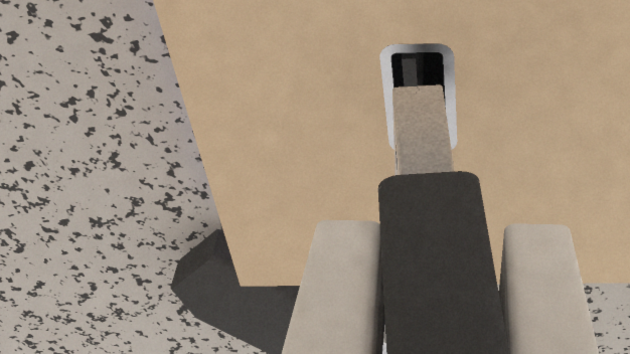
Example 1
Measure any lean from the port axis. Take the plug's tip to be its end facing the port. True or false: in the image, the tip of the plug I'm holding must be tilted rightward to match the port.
True
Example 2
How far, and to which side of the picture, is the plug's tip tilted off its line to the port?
6° to the left
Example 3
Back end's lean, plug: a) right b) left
a
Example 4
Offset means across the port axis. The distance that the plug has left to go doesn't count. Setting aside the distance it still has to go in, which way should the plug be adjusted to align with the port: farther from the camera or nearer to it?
Farther
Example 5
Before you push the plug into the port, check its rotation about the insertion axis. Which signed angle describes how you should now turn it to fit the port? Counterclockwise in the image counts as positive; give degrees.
+3°
